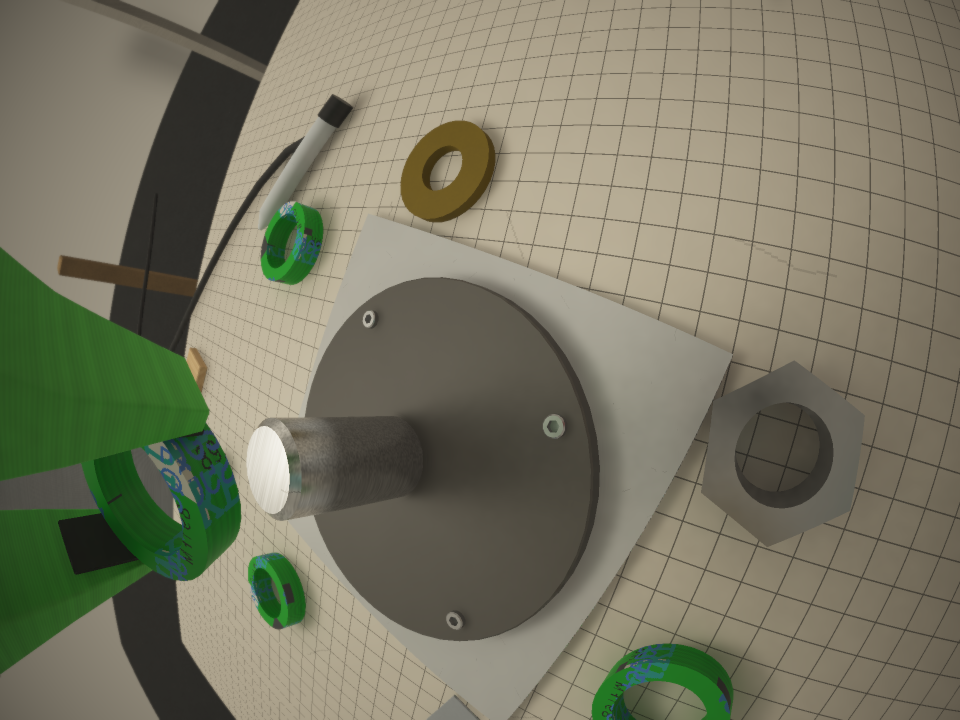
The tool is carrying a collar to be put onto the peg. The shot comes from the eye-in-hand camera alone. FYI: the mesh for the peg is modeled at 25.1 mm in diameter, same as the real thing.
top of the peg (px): (266, 470)
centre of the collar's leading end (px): (170, 471)
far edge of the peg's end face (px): (247, 471)
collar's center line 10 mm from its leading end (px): (135, 494)
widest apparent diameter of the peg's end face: 88 px
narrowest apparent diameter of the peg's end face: 42 px
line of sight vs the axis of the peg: 60.8 degrees
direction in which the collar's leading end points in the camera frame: [0.16, -0.26, 0.95]
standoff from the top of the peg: 2.66 cm
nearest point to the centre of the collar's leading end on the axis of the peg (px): (161, 477)
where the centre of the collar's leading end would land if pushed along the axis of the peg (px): (280, 464)
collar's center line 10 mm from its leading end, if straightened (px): (123, 473)
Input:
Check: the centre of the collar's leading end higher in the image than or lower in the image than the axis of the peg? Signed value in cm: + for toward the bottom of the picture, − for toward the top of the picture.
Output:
-0.11
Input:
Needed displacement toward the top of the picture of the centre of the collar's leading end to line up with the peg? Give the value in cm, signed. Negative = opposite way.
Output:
-0.11
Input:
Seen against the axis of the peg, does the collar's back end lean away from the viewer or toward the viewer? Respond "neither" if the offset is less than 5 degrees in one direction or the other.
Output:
toward
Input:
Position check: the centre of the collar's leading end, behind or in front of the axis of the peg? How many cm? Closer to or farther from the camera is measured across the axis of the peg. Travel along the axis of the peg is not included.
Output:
in front, 0.69 cm
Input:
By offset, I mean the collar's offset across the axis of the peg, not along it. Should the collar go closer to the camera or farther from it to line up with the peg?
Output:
Farther
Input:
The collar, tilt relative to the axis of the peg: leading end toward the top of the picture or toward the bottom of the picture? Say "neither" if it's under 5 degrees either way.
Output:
up
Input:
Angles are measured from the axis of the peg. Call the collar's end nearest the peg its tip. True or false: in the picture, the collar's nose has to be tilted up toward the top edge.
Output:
False
